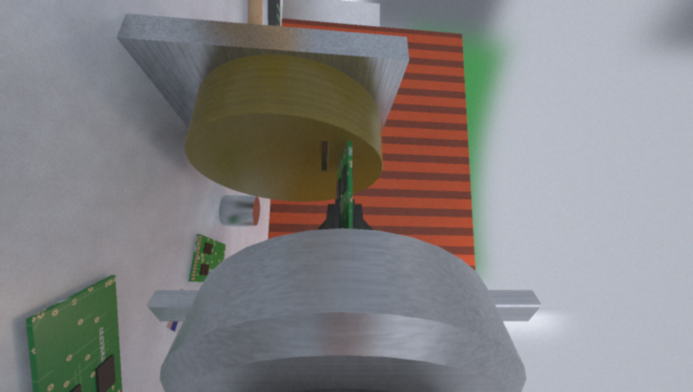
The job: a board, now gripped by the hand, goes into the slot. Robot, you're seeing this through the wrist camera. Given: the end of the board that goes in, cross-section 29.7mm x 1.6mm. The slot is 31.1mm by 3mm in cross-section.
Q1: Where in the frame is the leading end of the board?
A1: (343, 156)

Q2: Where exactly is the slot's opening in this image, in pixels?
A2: (324, 158)

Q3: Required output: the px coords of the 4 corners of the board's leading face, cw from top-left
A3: (348, 140), (352, 140), (340, 169), (337, 169)

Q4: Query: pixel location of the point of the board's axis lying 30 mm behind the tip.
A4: (343, 215)

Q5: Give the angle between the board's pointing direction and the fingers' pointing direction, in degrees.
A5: 32.0°

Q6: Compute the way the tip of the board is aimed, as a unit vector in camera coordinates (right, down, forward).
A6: [0.00, -0.94, 0.35]

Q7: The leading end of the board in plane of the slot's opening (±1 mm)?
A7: yes

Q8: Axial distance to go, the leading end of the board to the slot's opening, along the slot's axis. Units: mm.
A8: 0 mm

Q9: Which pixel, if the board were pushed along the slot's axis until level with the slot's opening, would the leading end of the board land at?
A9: (343, 156)

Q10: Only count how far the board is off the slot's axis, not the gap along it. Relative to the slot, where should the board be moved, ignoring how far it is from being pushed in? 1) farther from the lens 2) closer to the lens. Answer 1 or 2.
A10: 1

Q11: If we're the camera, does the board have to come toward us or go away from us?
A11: away from us

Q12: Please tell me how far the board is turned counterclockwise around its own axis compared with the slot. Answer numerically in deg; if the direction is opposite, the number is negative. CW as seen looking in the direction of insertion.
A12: -6.4

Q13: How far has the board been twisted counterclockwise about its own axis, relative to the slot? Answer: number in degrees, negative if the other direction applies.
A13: -6.4

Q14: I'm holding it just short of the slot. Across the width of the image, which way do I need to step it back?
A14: To the left.

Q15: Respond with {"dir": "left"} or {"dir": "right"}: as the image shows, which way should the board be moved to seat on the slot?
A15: {"dir": "left"}

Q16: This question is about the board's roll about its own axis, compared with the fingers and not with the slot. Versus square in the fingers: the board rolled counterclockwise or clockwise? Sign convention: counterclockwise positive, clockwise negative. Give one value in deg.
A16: -11.6

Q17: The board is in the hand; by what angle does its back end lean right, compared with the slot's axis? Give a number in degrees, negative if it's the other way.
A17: 0.0
